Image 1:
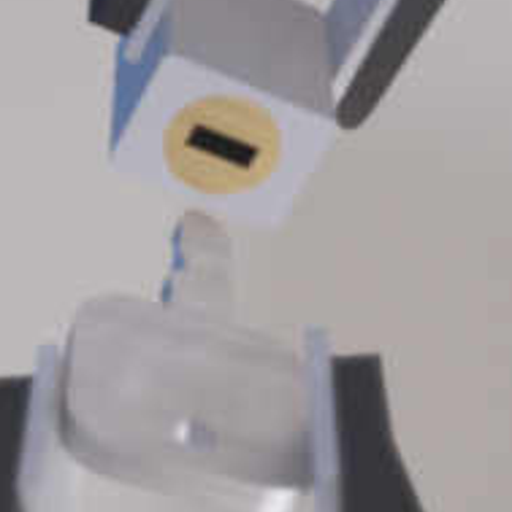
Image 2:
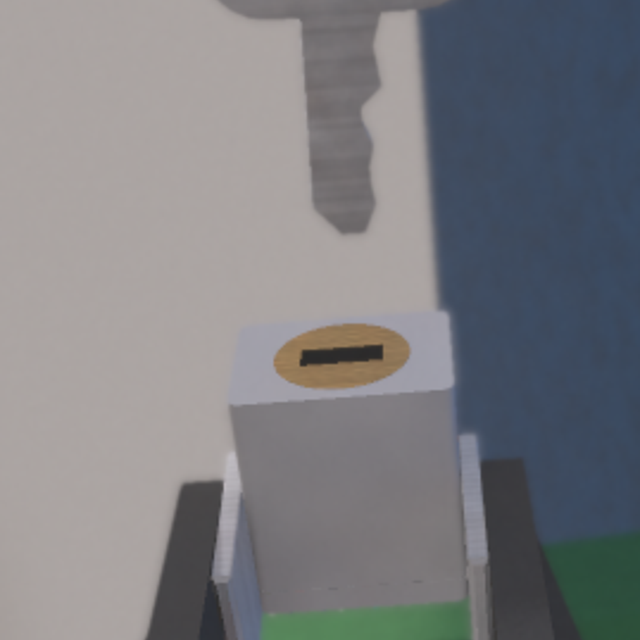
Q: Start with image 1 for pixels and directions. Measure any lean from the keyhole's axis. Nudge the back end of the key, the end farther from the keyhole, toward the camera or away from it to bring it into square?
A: Away from it
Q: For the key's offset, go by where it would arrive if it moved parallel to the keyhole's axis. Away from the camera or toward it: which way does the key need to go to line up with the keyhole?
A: toward
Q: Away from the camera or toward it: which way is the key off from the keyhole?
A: away
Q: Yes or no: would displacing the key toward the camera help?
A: Yes
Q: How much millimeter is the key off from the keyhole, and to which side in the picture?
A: 3 mm to the left
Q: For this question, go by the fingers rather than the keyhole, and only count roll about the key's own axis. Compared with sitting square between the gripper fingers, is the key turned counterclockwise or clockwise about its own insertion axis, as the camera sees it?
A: Clockwise
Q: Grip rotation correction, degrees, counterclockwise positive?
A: +24°
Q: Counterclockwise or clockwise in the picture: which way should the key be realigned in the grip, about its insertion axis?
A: counterclockwise
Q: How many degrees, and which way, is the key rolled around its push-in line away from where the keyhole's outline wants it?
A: 7° counterclockwise.
